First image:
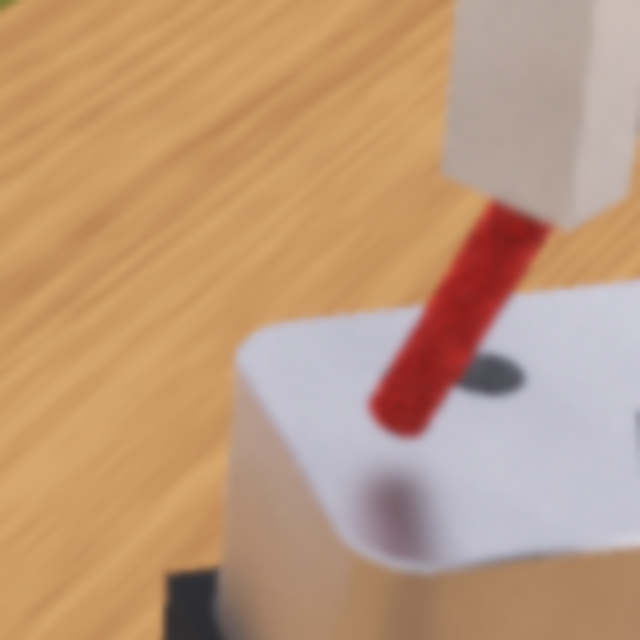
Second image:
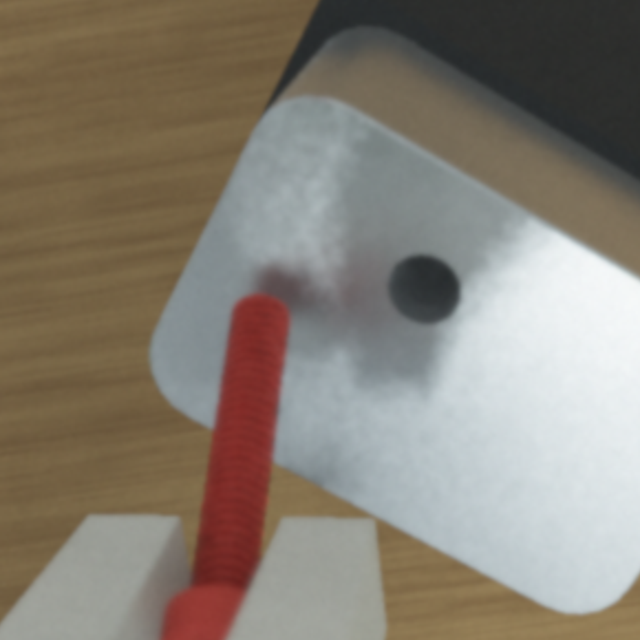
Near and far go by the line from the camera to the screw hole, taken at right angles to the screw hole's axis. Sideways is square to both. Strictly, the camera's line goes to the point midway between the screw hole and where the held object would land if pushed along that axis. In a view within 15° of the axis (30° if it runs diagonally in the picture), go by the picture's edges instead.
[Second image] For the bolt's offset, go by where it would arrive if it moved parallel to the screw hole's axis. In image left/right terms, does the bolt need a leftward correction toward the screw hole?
No

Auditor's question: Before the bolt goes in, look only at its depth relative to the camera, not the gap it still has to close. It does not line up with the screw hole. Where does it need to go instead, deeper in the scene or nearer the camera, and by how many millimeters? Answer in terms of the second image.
Nearer the camera, 8 mm

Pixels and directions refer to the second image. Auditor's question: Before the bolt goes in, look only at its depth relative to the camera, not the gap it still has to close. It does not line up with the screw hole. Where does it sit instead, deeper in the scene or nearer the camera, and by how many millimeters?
Deeper in the scene, 8 mm

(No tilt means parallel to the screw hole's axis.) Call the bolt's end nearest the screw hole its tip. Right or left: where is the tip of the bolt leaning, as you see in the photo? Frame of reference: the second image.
left

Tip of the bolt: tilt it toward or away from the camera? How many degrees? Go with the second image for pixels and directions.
Away, 15°

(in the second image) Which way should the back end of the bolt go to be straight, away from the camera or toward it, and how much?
Toward the camera, 15 degrees.

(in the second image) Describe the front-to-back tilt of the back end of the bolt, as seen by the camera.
Leaning away from the camera
